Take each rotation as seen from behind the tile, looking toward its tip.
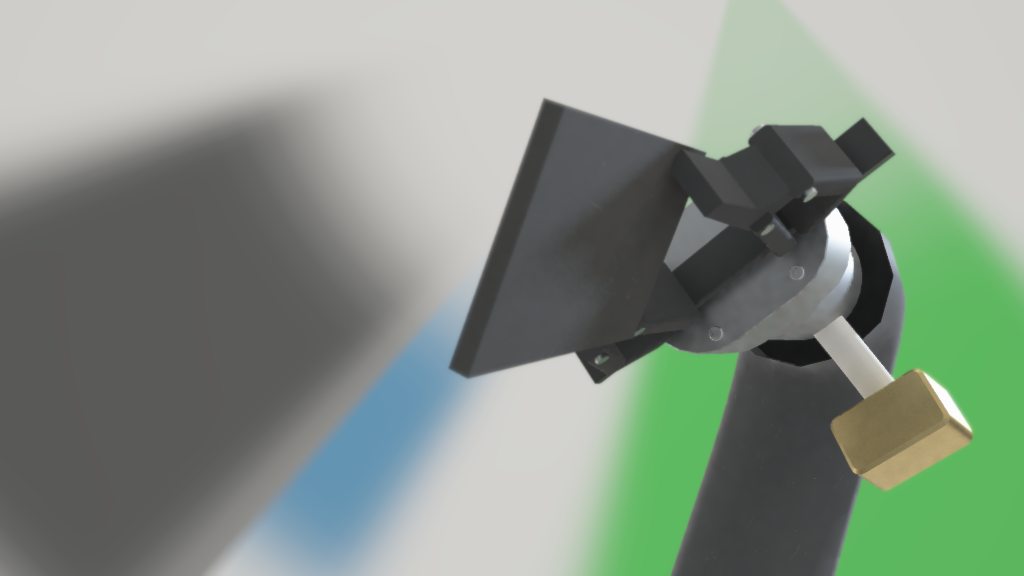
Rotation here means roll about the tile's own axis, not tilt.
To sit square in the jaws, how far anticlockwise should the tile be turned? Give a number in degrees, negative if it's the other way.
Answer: 29.4
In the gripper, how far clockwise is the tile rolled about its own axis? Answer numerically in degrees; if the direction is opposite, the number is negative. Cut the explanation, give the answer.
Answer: 29.4
